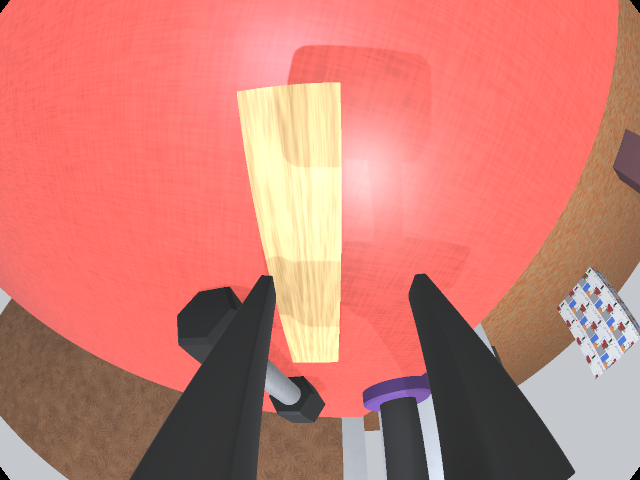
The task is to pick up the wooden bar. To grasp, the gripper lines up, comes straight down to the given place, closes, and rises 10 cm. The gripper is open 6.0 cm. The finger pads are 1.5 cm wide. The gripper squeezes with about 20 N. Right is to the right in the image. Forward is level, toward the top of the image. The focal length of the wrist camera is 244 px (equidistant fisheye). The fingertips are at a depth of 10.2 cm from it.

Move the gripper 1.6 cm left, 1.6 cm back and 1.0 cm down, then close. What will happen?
The fingers miss it, and close on air.
